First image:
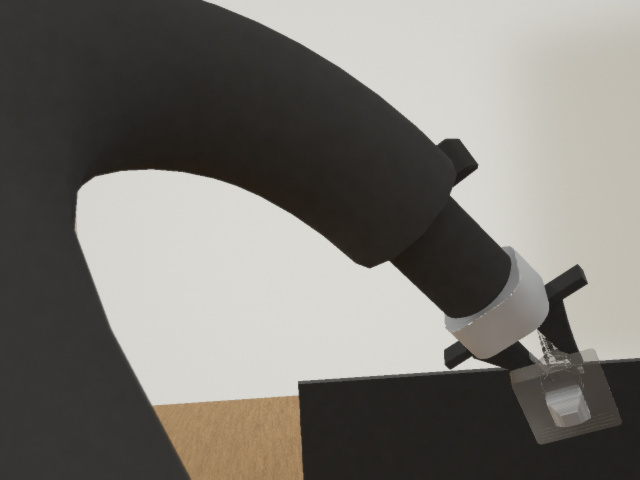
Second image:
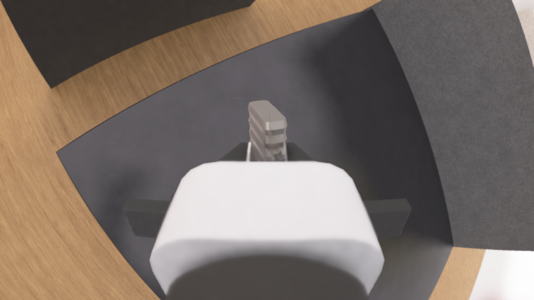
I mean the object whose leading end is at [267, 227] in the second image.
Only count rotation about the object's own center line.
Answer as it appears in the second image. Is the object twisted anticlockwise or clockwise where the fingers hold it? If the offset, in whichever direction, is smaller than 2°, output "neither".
anticlockwise
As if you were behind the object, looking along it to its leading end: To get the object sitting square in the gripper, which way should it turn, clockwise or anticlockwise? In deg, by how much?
clockwise, 18.9°
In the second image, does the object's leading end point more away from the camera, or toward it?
away
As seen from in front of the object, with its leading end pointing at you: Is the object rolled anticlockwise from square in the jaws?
no
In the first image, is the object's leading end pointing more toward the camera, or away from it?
toward
